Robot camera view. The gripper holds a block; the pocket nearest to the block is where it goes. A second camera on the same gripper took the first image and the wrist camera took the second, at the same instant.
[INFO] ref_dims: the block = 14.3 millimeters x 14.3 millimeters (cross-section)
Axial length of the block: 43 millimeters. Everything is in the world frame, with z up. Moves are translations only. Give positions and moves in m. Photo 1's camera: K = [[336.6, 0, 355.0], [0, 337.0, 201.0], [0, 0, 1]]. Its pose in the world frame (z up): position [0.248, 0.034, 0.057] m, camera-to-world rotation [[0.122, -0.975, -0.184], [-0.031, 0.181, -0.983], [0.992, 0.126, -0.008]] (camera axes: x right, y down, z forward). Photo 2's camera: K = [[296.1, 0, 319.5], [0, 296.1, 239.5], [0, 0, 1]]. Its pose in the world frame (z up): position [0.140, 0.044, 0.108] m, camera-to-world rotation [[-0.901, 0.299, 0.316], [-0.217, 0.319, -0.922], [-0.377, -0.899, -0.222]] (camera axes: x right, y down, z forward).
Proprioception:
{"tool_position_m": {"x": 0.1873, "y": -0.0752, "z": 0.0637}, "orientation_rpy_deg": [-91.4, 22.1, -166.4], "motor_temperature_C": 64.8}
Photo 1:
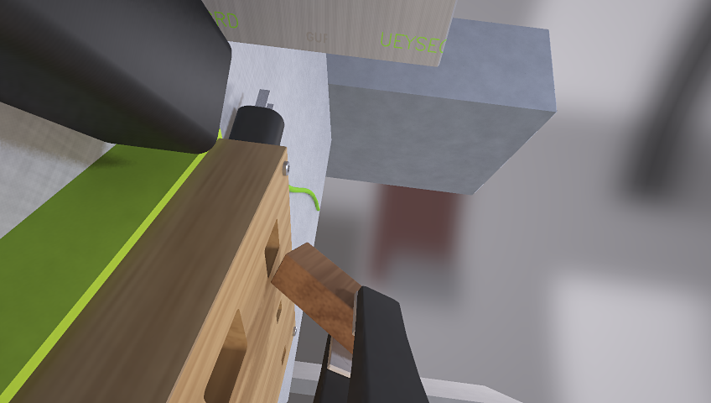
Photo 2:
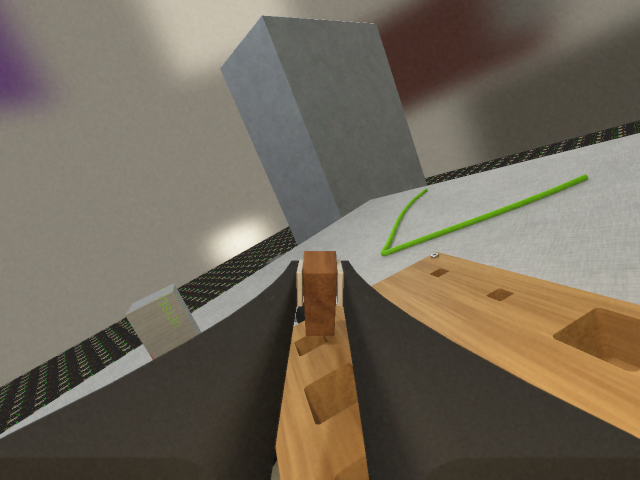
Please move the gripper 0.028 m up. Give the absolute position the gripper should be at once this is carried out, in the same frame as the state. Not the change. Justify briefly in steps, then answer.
Now at {"x": 0.1873, "y": -0.0752, "z": 0.0637}
Move by {"x": 0.0000, "y": 0.0000, "z": 0.0280}
x: 0.1873 + 0.0000 = 0.1873
y: -0.0752 + 0.0000 = -0.0752
z: 0.0637 + 0.0280 = 0.0917
So: {"x": 0.1873, "y": -0.0752, "z": 0.0917}
